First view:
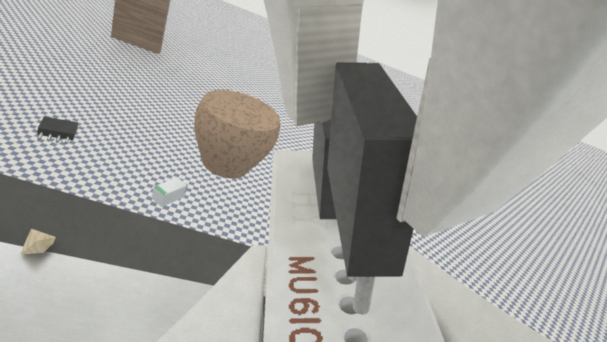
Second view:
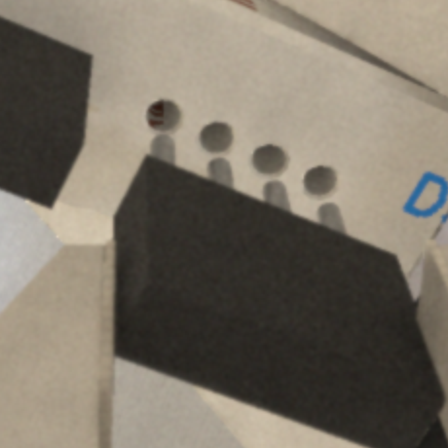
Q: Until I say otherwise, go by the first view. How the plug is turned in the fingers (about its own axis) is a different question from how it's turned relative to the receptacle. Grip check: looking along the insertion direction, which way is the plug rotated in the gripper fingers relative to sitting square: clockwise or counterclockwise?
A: Clockwise
